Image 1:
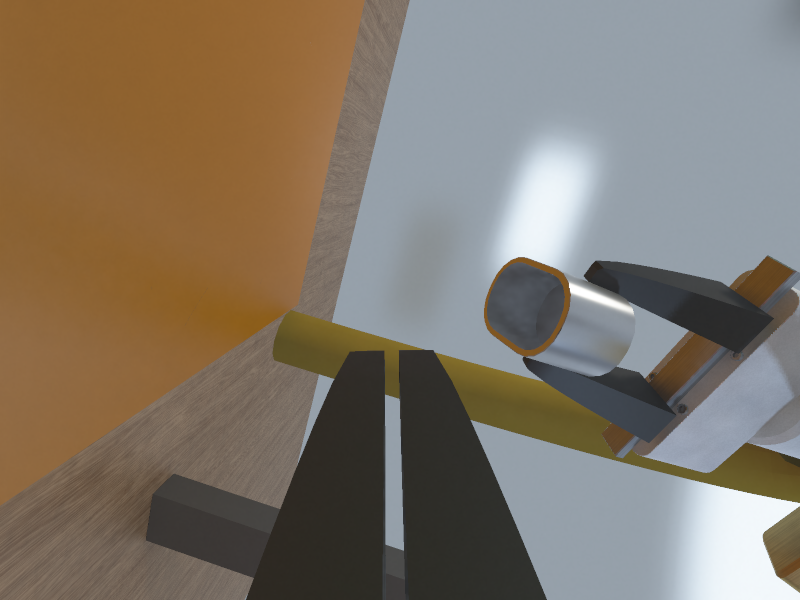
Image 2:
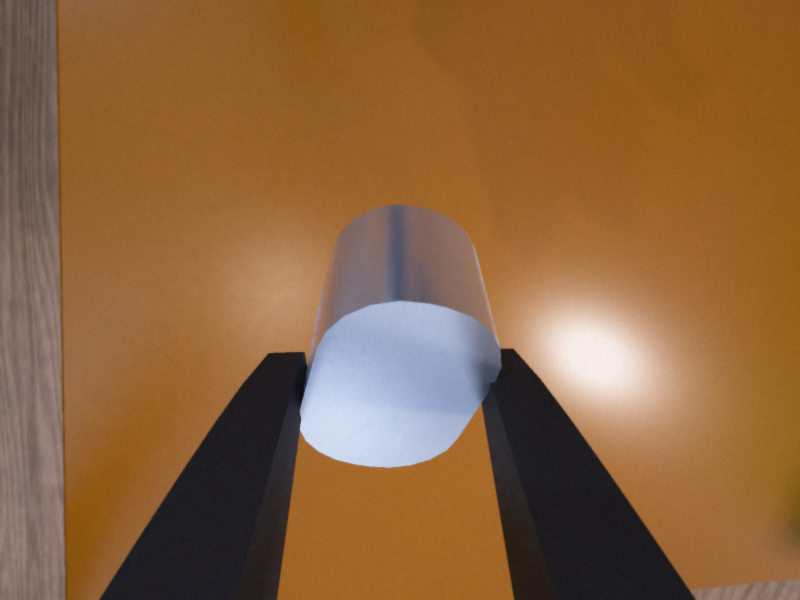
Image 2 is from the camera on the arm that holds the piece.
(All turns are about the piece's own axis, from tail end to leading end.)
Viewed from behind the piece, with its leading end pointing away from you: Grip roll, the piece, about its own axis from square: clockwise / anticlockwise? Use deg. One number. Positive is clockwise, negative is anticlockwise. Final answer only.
+17
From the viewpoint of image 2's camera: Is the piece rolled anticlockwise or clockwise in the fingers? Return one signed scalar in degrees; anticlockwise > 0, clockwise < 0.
-17
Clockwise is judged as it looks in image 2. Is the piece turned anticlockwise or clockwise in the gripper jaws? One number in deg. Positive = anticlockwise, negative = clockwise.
-17
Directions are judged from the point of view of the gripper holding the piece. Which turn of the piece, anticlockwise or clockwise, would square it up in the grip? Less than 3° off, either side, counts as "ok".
anticlockwise
